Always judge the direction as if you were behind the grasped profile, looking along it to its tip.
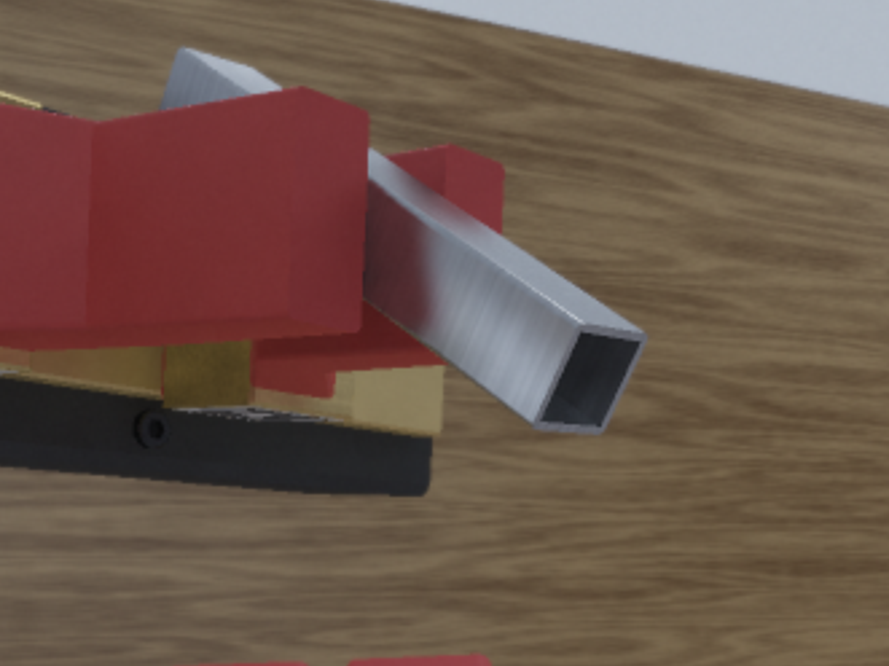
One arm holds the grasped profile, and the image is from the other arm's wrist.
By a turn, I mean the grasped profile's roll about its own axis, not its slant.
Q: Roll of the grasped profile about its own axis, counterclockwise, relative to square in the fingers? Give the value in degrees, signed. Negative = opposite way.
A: -3
